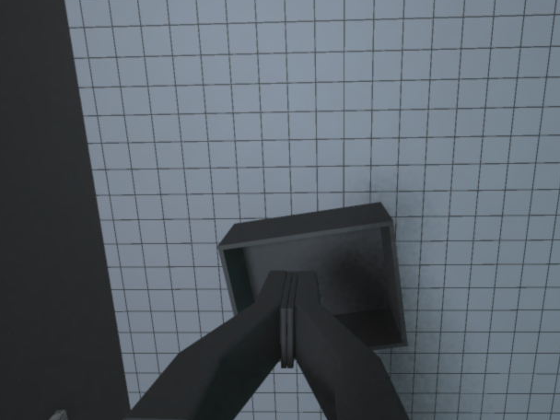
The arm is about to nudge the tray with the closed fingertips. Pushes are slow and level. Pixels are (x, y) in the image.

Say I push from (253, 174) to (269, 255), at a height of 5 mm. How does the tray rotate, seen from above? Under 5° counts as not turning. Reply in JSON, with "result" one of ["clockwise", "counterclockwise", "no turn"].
{"result": "counterclockwise"}

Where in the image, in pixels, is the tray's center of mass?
(315, 277)

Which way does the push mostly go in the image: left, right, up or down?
down
